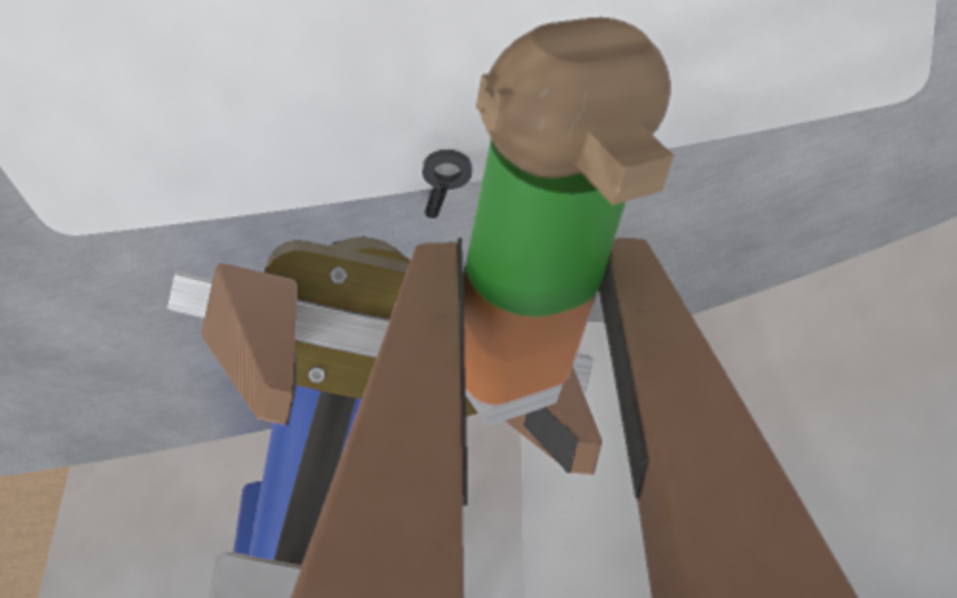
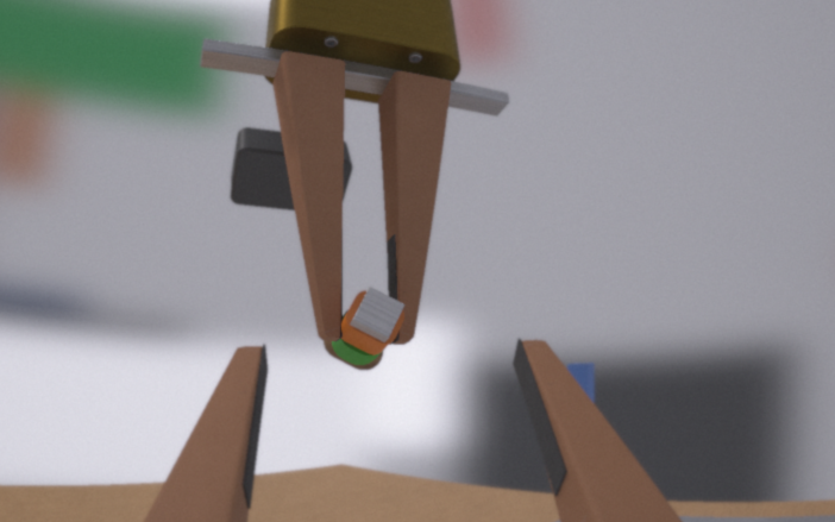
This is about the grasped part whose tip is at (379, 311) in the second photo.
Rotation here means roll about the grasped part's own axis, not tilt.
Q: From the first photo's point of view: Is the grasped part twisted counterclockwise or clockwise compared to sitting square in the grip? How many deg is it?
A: 26.6° counterclockwise

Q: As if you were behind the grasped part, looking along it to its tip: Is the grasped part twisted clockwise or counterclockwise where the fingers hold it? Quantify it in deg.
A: 26.6° counterclockwise

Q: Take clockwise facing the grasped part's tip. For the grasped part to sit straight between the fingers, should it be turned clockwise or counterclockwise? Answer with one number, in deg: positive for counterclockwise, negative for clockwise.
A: +26.6

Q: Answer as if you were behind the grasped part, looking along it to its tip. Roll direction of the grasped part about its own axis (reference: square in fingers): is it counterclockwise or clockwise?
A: Counterclockwise
